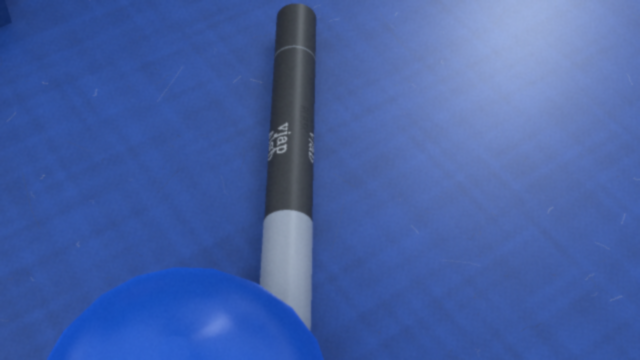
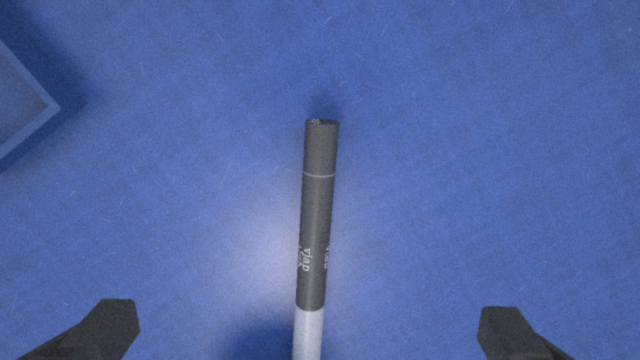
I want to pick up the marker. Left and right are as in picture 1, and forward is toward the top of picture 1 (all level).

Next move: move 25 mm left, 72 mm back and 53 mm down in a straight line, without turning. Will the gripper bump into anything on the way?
No.
